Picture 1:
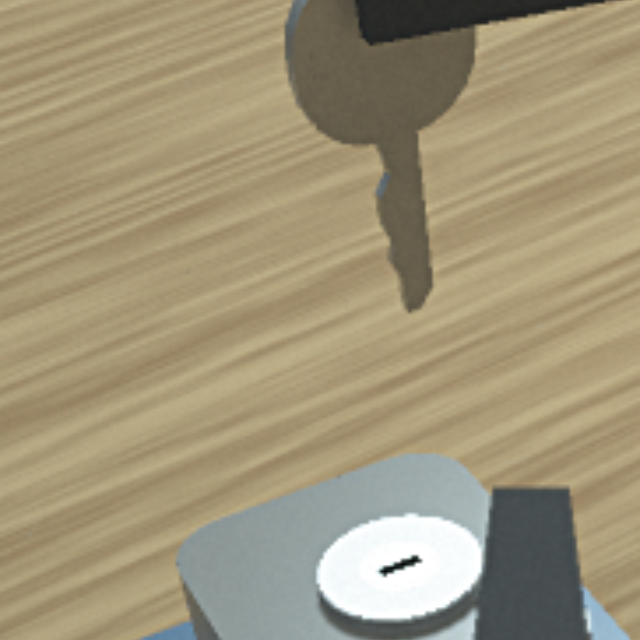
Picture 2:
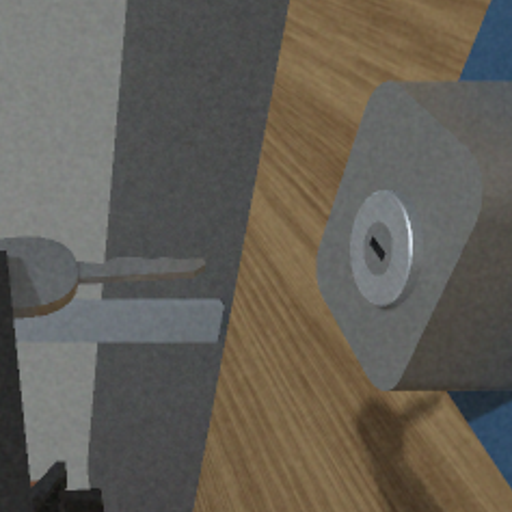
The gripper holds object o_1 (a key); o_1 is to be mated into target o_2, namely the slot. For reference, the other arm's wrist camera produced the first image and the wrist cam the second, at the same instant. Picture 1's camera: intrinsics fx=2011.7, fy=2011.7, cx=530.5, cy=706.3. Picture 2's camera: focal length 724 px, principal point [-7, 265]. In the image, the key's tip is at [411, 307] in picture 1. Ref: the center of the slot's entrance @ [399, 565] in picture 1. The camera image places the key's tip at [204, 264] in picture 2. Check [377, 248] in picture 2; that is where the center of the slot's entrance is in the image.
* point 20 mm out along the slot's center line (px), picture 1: [382, 462]
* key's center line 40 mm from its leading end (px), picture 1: [382, 53]
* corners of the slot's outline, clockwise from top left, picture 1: [376, 569], [417, 554], [423, 562], [382, 577]
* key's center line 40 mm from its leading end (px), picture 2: [24, 274]
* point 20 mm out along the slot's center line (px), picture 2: [291, 248]
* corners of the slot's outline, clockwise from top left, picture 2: [372, 235], [385, 253], [382, 262], [369, 243]
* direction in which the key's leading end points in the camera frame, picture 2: [1.00, -0.06, -0.05]
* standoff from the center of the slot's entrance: 4.28 cm
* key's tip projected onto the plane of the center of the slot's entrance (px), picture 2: [397, 265]
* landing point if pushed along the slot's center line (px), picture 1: [445, 540]
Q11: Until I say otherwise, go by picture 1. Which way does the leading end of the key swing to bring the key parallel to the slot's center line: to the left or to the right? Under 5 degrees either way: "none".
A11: none
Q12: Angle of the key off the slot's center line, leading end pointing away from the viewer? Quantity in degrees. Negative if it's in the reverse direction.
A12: 4
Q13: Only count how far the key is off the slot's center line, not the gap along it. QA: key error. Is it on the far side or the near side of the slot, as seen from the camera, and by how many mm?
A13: Far side, 4.8 mm
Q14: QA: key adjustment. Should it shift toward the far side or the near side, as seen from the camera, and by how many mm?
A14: Near side, 4.8 mm
